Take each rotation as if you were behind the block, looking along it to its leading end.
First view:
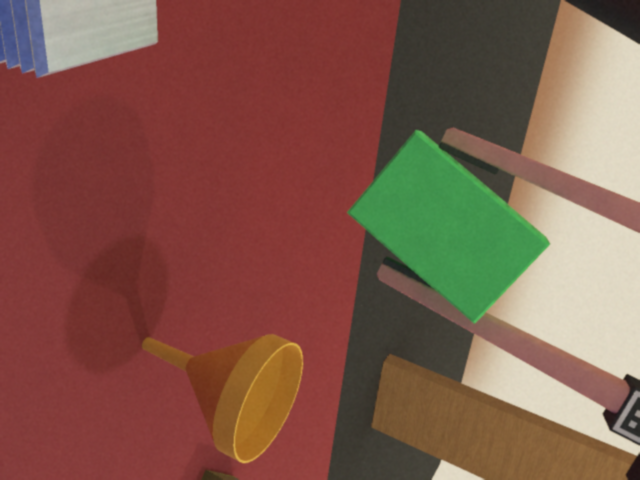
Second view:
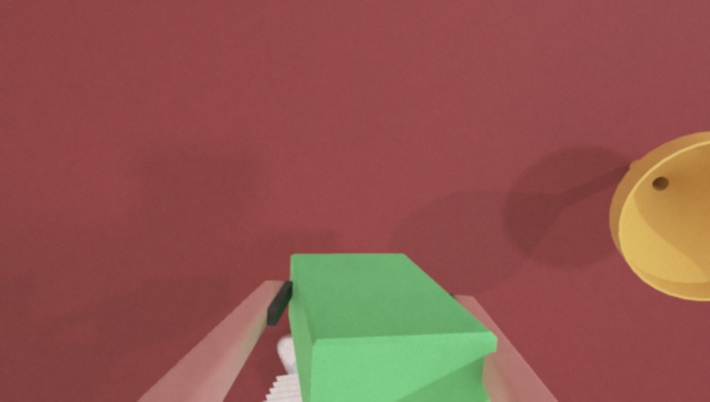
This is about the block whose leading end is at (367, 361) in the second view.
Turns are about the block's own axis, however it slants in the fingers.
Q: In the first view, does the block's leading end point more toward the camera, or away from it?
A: toward
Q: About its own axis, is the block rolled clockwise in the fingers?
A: no
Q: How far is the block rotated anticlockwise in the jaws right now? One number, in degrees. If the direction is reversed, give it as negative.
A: 15
